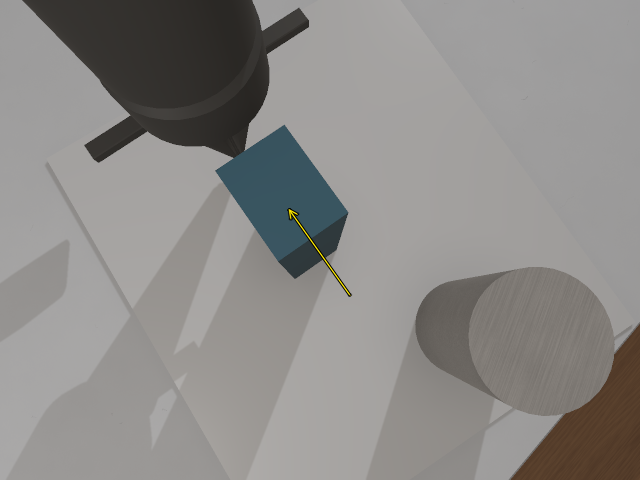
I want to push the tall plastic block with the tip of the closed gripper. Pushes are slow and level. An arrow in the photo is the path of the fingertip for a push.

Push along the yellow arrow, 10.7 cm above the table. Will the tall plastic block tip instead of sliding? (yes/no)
yes
